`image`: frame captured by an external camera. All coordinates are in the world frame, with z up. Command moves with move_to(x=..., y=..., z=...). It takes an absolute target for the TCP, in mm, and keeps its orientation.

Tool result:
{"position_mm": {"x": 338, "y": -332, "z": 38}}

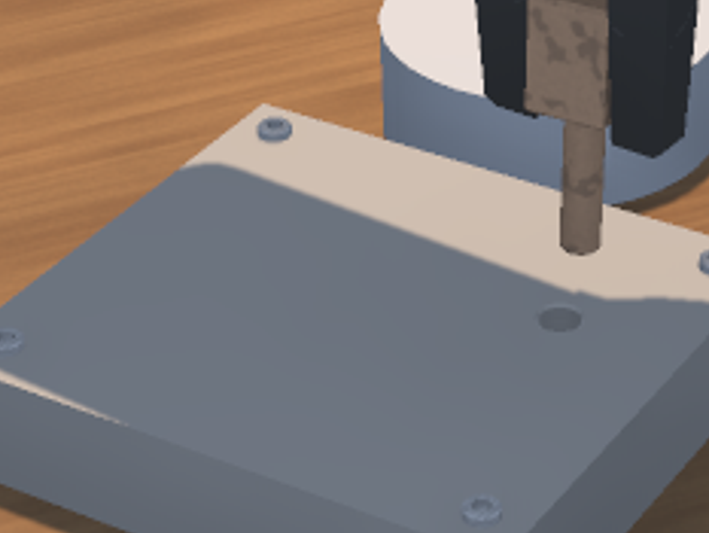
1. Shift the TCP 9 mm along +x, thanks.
move_to(x=347, y=-332, z=38)
